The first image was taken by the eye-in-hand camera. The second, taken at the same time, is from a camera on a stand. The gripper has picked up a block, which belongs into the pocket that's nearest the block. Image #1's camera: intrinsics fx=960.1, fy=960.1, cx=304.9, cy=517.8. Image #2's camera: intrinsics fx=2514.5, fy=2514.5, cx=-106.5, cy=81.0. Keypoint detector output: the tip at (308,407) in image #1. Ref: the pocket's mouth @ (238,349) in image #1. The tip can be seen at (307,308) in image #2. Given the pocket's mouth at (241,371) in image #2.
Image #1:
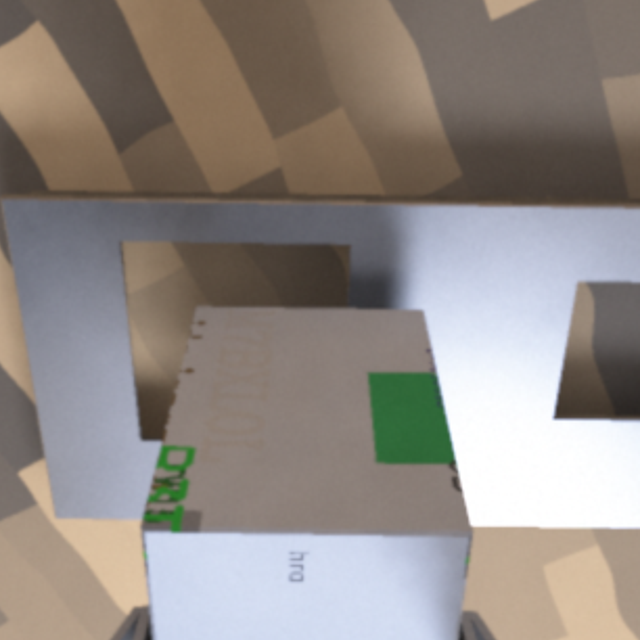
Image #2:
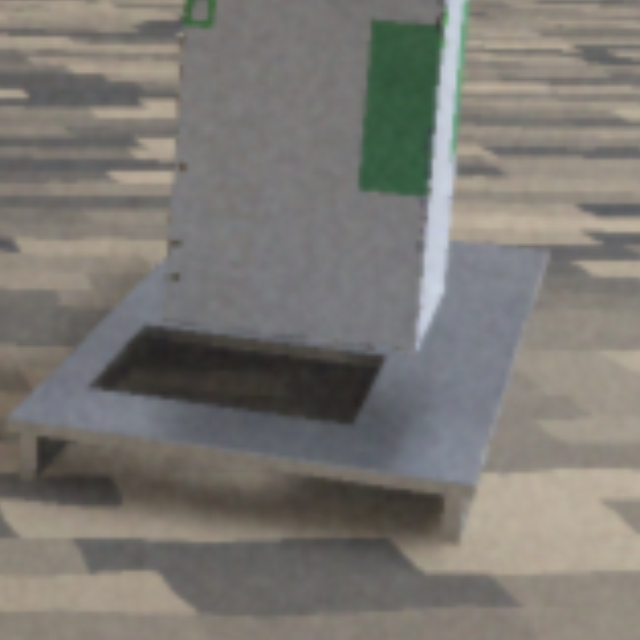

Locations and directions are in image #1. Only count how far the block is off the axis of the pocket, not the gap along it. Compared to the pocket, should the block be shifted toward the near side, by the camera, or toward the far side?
Toward the near side, 7.9 mm.

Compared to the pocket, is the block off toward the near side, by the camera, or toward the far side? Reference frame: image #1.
Toward the far side, 7.9 mm.

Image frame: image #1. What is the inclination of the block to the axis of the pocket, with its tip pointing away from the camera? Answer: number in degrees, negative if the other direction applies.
0

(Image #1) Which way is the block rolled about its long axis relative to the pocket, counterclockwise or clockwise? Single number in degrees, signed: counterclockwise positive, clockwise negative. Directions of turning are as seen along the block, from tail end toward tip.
0

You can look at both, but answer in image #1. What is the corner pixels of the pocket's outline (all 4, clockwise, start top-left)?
(119,241), (351,244), (343,443), (139,440)

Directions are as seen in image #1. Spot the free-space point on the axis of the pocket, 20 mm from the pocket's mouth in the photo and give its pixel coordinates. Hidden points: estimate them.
(232,390)

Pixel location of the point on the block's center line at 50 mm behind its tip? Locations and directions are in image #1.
(306,541)

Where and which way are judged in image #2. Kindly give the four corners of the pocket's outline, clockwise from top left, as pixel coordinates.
(144,324), (387,356), (352,425), (86,388)

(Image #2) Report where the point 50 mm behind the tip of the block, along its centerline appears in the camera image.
(327,54)

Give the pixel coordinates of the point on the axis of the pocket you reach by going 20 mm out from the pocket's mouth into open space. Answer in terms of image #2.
(249,269)

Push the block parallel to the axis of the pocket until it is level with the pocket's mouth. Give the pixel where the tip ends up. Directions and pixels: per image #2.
(303,356)

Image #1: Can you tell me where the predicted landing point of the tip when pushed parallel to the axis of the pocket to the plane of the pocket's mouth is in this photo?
(308,386)
